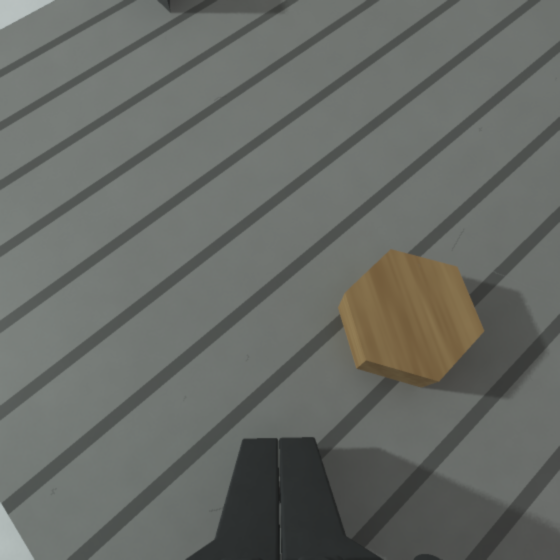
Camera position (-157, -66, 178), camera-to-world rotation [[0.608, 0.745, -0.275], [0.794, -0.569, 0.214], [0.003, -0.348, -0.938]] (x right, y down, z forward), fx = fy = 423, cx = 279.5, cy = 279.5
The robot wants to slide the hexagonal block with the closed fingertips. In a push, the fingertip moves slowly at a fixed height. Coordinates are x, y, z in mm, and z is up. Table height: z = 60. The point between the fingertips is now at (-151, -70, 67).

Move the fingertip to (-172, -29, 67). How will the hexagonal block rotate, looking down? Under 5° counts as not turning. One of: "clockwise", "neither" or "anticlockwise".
clockwise

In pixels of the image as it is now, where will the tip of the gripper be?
(353, 299)

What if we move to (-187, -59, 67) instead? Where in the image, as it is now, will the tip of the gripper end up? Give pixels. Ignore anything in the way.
(231, 325)

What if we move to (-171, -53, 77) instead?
(285, 349)

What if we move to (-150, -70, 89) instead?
(282, 479)
